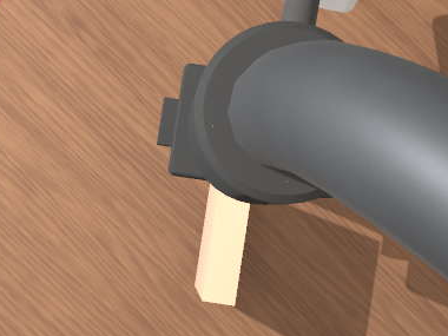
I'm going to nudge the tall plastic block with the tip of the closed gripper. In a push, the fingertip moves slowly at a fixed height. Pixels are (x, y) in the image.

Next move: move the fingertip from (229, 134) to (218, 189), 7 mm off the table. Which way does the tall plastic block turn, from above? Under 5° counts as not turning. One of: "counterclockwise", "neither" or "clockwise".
neither
